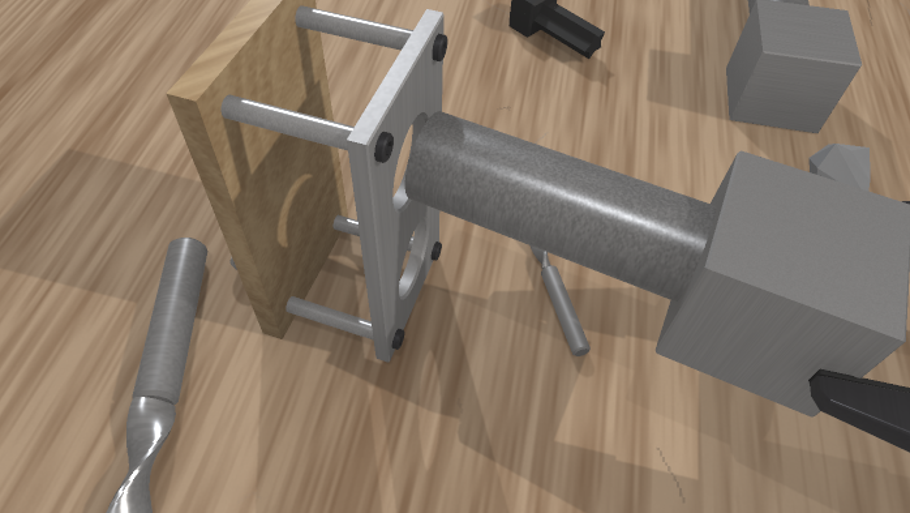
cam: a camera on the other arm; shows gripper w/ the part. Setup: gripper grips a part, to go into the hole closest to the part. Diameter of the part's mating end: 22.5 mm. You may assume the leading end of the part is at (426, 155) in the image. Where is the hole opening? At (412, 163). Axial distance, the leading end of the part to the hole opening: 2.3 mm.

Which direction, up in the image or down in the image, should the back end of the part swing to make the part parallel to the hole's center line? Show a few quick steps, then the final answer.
Tip at (426, 155)
50 mm back along its center line: (626, 229)
If it were straight, that would be at (632, 209)
The difference has a component of 20.2 px down in the image
At about 4.46 px/mm, that's 20.2 / 4.46 = 4.5 mm
Its back end leans asin(4.5 / 50) = 5° that way, so its tip points up in the image
Final answer: Up
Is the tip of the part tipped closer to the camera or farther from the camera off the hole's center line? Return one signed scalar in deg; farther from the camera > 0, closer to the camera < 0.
4
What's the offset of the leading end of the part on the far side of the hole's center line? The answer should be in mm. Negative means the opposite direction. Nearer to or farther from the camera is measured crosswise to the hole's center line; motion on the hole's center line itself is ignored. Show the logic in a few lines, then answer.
Tip at (426, 155), hole at (412, 163)
Gap along the axis ≈ 2.3 mm
Pushed straight in, it lands at (417, 153)
Its miss has a component of 2.6 px farther from the camera
Scale that way ≈ 1.05 px/mm
Offset = 2.6 / 1.05 = 2.5 mm
Final answer: 2.5
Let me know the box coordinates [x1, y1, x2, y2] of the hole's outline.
[394, 115, 428, 210]
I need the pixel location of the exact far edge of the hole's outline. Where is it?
(423, 165)
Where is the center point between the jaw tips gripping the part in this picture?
(804, 297)
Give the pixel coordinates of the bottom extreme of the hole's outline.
(400, 210)
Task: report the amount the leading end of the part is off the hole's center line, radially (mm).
3.6 mm
